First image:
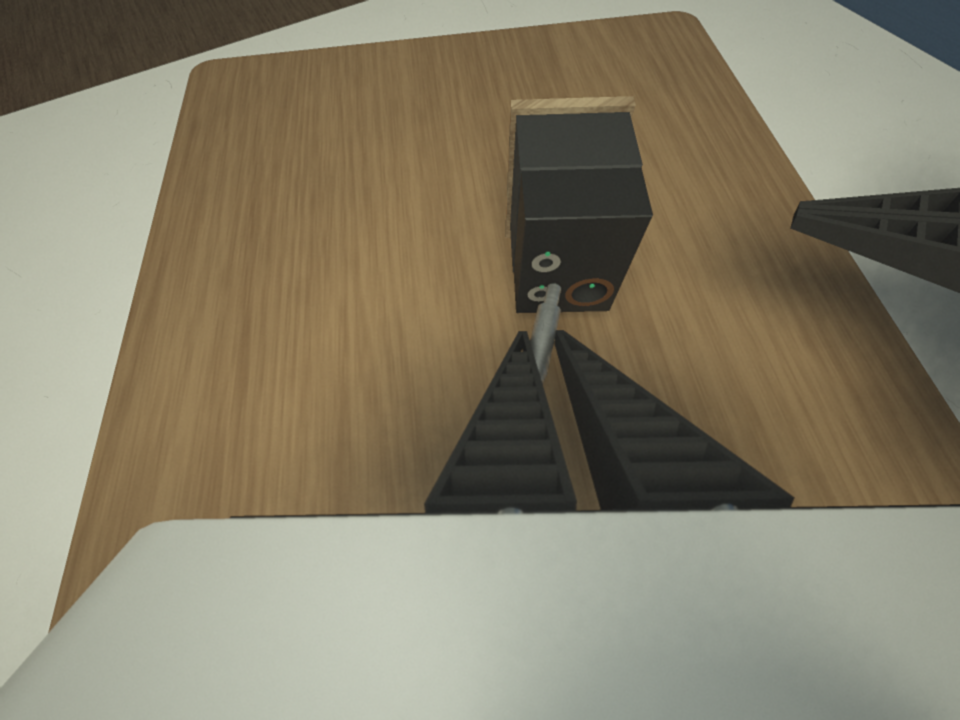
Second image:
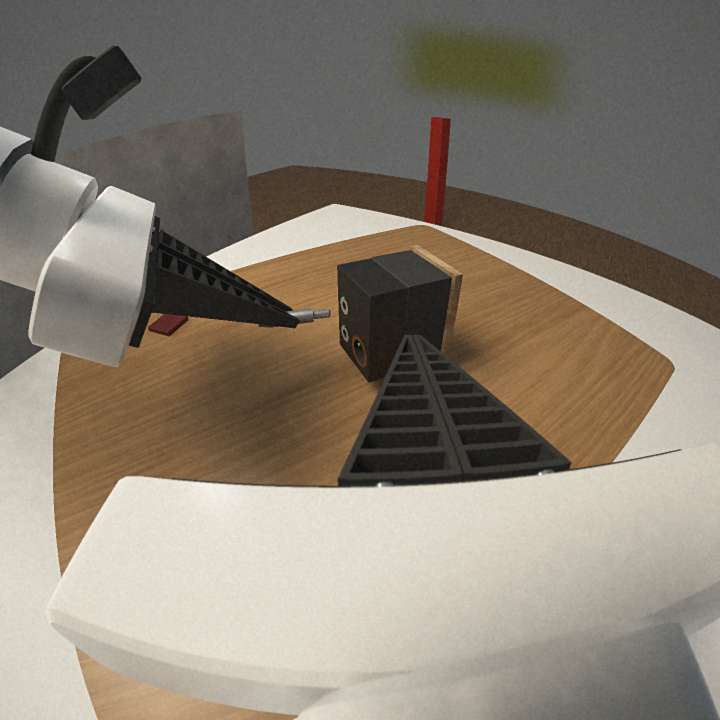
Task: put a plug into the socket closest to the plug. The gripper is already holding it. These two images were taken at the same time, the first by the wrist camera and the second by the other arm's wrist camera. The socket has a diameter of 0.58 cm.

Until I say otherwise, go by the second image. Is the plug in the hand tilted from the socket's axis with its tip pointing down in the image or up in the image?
down
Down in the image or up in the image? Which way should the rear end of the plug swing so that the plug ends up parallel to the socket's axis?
down
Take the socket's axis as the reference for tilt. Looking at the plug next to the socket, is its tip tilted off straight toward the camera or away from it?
Its tip is tilted off toward the camera.
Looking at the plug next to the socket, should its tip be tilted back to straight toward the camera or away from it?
Its tip should be tilted back away from the camera.
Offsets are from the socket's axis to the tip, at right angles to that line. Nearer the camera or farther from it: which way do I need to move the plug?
Farther from it.
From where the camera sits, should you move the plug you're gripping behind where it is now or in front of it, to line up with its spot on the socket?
Behind
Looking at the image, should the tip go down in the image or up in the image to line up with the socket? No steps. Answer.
up
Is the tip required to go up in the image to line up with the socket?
yes
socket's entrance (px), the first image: [546, 263]
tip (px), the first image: [554, 286]
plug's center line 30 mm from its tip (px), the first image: [539, 352]
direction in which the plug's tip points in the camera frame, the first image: [0.25, -0.88, 0.40]
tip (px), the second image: [330, 312]
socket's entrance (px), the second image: [344, 305]
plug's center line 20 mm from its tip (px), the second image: [298, 316]
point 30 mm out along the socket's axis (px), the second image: [300, 317]
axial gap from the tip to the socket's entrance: 10.8 mm
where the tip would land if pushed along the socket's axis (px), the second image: [345, 308]
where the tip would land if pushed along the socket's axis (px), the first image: [552, 264]
